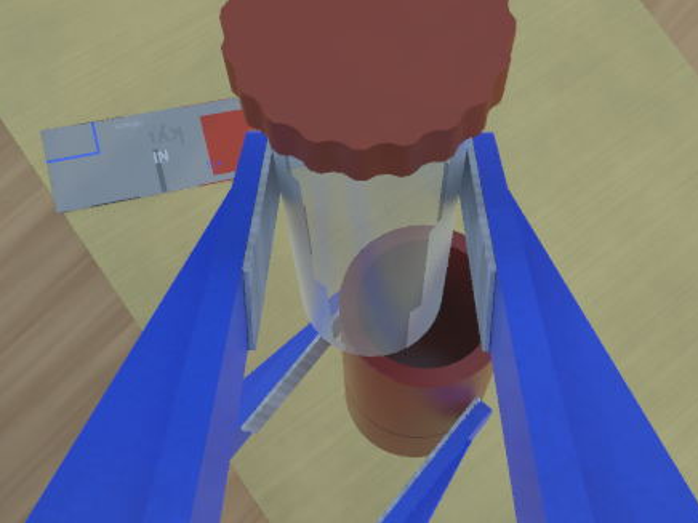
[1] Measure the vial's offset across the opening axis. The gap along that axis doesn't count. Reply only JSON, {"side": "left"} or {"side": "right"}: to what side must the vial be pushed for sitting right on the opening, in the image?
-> {"side": "right"}
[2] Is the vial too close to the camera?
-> Yes.
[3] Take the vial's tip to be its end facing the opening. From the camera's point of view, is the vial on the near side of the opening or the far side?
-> The near side.
